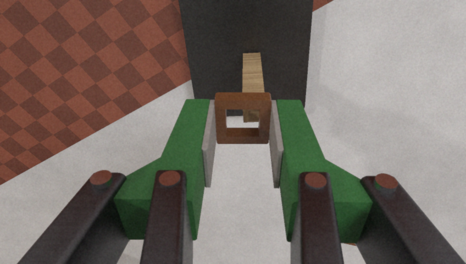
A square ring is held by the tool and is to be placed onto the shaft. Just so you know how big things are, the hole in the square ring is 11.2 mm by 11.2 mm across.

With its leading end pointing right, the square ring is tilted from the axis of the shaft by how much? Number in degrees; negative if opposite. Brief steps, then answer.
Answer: Leading end at (242, 114)
10 mm back along its center line: (243, 132)
If it were straight, that would be at (242, 131)
The difference has a component of 0.4 px right
At about 3.13 px/mm, that's 0.4 / 3.13 = 0.1 mm
Its tail end leans asin(0.1 / 10) = 1° that way, so its leading end points left
Answer: -1
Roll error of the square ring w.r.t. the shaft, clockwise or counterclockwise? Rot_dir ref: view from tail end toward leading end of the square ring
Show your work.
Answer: Across its leading end, its midline runs from (216, 114) to (269, 114)
Matched to the shaft, that would run from (216, 116) to (269, 113)
So it's rolled about 3° clockwise
Answer: Clockwise
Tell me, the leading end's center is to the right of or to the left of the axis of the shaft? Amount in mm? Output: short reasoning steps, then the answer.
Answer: Leading end at (242, 114), shaft at (254, 115)
Gap along the axis ≈ 1.8 mm
Pushed straight on, it lands at (242, 112)
Its miss has a component of 11.6 px left
Scale that way ≈ 2.85 px/mm
Offset = 11.6 / 2.85 = 4.1 mm
Answer: Left, 4.1 mm
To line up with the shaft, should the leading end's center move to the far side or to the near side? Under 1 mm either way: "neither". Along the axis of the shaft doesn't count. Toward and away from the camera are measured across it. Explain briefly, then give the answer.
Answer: Leading end at (242, 114), shaft at (254, 115)
Gap along the axis ≈ 1.8 mm
Pushed straight on, it lands at (242, 112)
Its miss has a component of 4.0 px to the near side
Scale that way ≈ 2.4 px/mm
Offset = 4.0 / 2.4 = 1.7 mm
Answer: Far side
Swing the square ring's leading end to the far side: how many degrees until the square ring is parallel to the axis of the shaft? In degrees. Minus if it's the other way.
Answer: 2
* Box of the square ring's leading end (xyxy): [215, 92, 270, 135]
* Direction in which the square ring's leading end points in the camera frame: [0.01, -0.61, 0.79]
